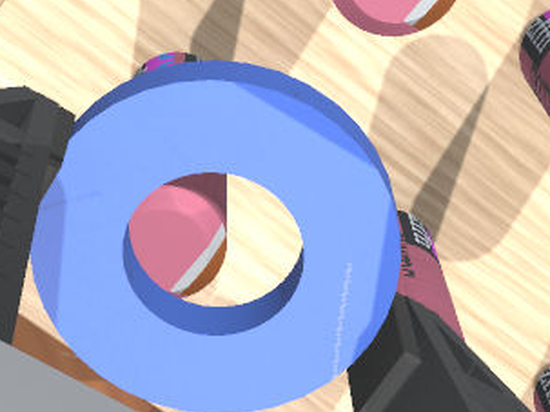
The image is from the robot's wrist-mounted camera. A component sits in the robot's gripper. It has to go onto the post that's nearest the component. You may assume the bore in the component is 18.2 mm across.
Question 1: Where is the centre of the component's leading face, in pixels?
[216, 229]
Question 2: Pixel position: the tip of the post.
[162, 251]
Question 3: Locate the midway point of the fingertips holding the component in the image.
[213, 235]
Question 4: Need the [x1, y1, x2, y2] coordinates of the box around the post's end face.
[116, 209, 208, 292]
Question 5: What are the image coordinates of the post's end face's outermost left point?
[116, 249]
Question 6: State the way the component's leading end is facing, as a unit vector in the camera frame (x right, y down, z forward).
[0.11, -0.41, 0.91]
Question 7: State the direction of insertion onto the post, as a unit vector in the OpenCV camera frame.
[0.06, -0.39, 0.92]
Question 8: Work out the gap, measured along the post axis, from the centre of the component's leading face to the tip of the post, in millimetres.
7.0
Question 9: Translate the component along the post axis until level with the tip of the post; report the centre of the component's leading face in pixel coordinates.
[216, 203]
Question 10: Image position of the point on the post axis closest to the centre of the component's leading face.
[159, 279]
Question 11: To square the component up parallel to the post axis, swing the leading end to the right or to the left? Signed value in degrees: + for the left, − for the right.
3
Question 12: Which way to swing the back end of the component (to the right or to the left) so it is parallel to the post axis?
right
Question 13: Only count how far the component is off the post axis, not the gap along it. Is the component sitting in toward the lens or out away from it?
in
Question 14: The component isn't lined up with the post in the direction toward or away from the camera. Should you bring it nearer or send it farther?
Farther
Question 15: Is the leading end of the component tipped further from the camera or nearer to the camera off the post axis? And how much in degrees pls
1 degree nearer
